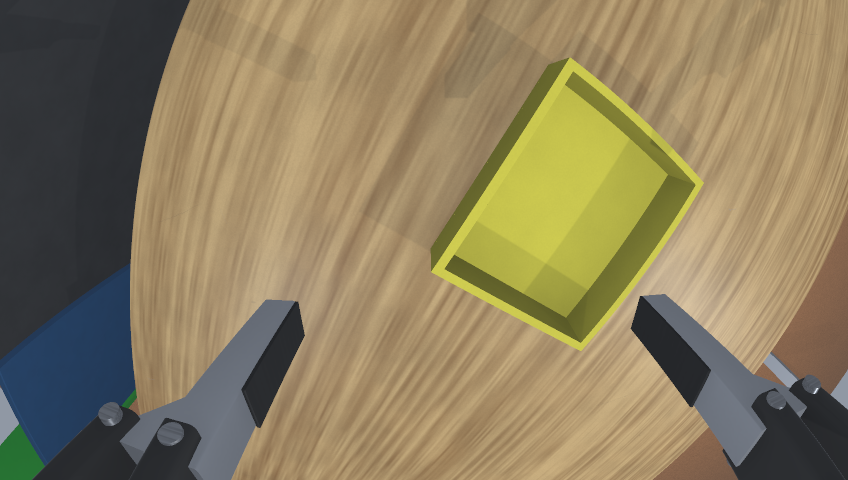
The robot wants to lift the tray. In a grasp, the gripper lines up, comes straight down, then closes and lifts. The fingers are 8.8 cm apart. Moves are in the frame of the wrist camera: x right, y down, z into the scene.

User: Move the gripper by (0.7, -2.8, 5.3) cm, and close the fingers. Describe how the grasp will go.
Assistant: The fingers miss it, and close on air.

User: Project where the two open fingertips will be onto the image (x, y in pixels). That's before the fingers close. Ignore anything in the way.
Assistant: (362, 218) and (581, 219)

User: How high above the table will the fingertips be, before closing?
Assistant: 3.0 cm

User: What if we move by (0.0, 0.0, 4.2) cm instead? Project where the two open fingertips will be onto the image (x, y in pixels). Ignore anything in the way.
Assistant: (339, 294) and (575, 292)

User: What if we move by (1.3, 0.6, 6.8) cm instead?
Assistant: (383, 299) and (577, 295)

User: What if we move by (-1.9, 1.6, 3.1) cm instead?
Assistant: (282, 341) and (535, 344)

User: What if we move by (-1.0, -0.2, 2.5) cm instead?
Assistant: (298, 295) and (569, 295)

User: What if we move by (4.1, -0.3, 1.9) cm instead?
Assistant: (457, 297) and (695, 285)

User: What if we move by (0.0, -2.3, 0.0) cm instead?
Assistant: (299, 226) and (637, 226)

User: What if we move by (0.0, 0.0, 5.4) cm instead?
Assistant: (346, 289) and (563, 288)
